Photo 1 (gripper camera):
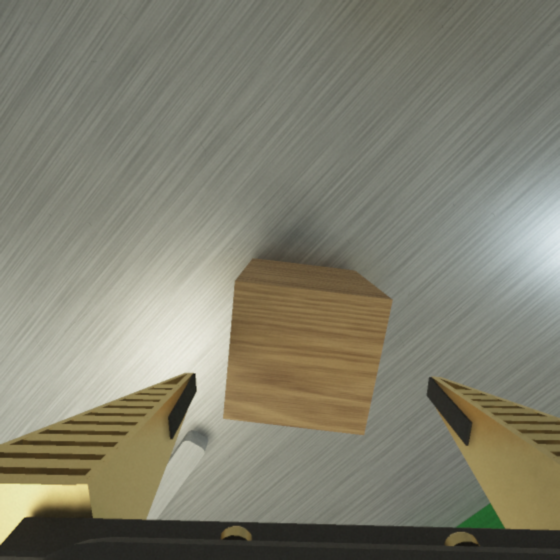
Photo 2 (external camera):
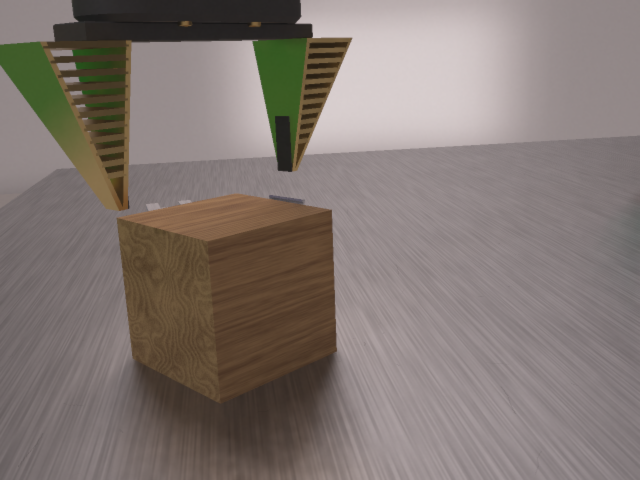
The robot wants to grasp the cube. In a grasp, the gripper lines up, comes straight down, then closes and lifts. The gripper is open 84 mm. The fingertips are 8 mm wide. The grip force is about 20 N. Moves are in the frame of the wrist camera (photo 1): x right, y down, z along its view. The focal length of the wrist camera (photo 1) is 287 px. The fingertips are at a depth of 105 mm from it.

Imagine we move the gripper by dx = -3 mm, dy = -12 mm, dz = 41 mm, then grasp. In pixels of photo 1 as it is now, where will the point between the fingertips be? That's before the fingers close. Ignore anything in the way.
(295, 331)

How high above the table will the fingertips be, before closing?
28 mm

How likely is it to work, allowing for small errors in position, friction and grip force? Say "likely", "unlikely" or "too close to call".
likely

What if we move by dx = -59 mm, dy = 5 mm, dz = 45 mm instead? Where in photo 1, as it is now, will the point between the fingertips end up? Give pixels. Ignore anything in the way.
(188, 362)
